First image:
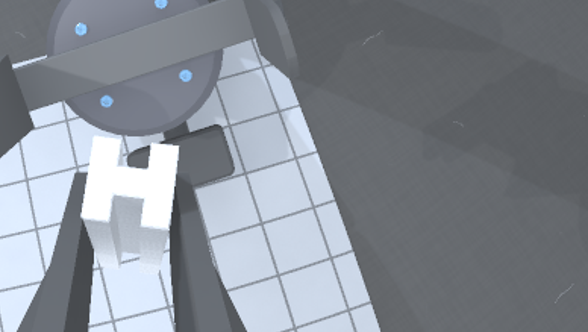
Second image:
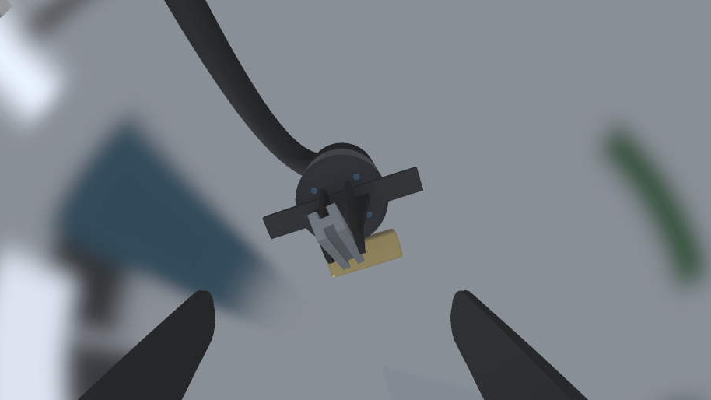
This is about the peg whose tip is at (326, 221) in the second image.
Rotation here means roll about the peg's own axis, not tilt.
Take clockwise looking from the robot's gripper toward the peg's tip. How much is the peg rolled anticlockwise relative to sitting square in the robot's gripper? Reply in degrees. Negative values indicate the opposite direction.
-8
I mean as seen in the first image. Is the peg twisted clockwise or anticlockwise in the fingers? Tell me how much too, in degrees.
8° clockwise
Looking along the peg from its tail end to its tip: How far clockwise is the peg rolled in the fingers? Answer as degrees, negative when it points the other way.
8
